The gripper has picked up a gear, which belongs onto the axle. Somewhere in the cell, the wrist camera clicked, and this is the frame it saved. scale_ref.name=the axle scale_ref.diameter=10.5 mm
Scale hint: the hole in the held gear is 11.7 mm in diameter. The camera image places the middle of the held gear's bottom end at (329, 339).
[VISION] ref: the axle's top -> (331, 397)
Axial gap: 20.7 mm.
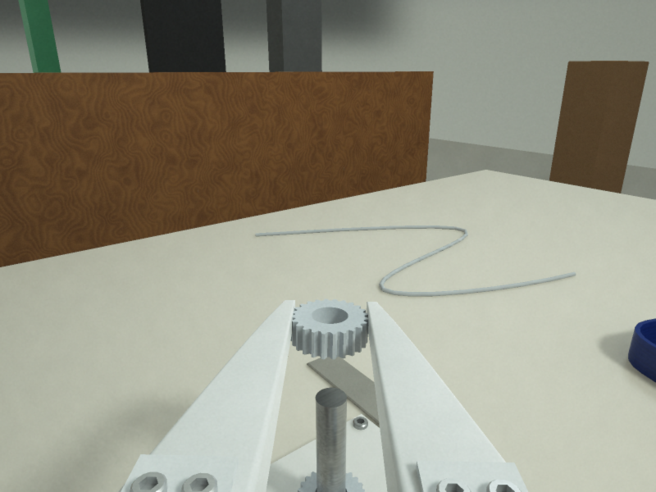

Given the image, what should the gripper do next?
Move the gear 0.6 mm right and 2.5 mm towards the camera. Then slide it straight on.
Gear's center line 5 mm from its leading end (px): (329, 325)
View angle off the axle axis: 52.4 deg
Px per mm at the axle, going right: 3.0
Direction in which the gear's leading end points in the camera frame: [-0.02, 0.95, 0.32]
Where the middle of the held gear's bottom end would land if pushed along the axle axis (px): (329, 392)
